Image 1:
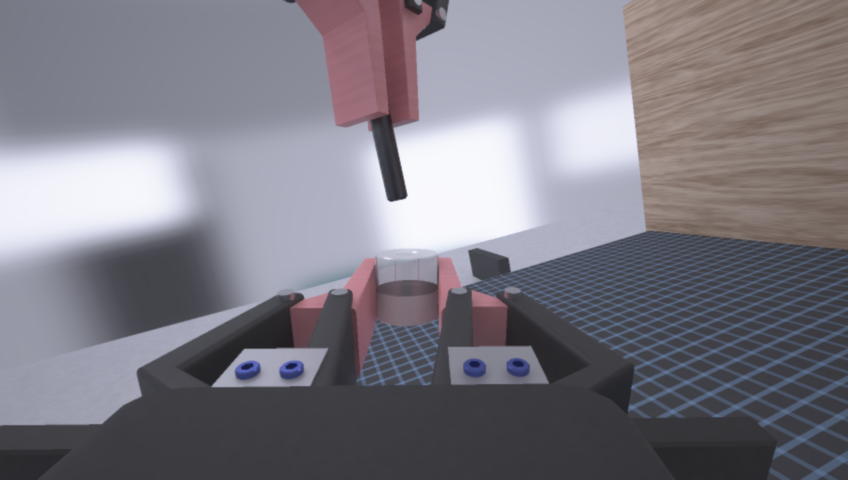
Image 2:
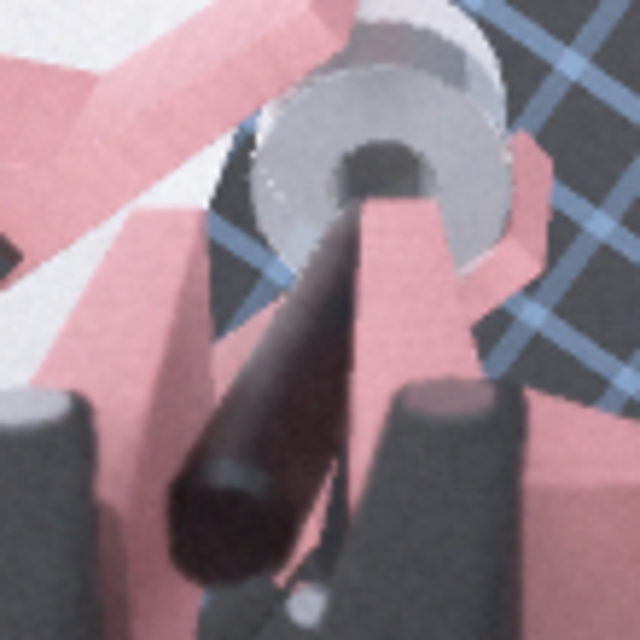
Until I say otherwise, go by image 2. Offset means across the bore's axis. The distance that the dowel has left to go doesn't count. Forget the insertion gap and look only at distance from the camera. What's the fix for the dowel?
Move it away from the camera.
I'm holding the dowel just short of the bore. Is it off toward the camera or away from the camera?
It's off toward the camera.
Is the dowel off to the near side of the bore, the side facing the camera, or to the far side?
near
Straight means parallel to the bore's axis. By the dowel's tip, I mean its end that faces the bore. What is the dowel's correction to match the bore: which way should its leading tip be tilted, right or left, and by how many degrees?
Left, 8.0 degrees
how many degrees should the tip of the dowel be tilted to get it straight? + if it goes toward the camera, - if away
+8.0°
